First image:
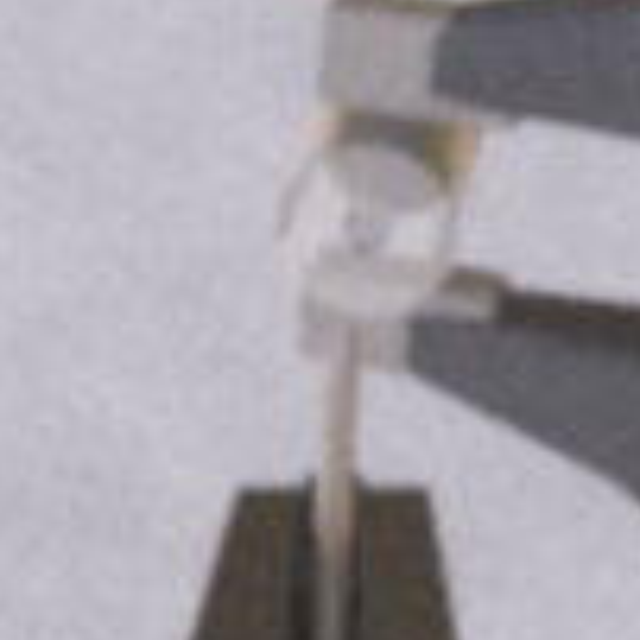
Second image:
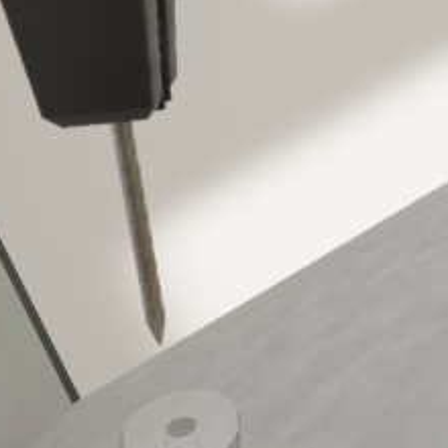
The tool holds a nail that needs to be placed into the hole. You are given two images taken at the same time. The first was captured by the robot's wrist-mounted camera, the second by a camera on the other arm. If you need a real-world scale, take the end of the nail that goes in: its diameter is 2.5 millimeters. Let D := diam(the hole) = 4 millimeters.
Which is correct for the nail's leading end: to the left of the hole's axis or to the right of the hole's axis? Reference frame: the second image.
left

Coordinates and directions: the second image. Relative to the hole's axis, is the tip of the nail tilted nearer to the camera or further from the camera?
further

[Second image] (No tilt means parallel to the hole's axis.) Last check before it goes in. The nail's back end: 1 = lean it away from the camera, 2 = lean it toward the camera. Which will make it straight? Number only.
1

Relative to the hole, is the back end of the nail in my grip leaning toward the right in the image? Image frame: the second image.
No
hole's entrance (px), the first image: (365, 232)
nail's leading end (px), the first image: (345, 312)
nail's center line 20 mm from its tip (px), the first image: (339, 442)
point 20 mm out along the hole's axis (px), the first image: (332, 327)
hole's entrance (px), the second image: (181, 427)
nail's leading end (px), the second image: (160, 345)
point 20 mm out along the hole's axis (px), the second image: (176, 285)
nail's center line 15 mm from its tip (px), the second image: (142, 243)
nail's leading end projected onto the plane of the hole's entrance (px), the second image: (163, 427)
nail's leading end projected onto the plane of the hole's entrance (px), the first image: (364, 258)

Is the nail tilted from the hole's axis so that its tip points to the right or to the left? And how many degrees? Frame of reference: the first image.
left, 8°

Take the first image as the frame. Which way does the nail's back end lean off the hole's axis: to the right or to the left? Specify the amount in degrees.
right, 8°
